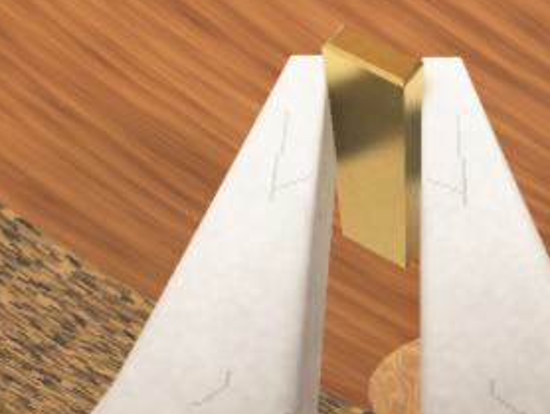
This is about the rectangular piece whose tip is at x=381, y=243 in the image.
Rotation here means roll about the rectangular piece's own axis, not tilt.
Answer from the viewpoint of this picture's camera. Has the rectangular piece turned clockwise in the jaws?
yes

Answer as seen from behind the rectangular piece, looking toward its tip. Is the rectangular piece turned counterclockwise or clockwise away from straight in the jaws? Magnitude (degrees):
clockwise, 31°

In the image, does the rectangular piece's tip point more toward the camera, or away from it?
away

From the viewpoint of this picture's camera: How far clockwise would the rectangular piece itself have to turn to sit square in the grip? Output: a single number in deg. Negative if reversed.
-31
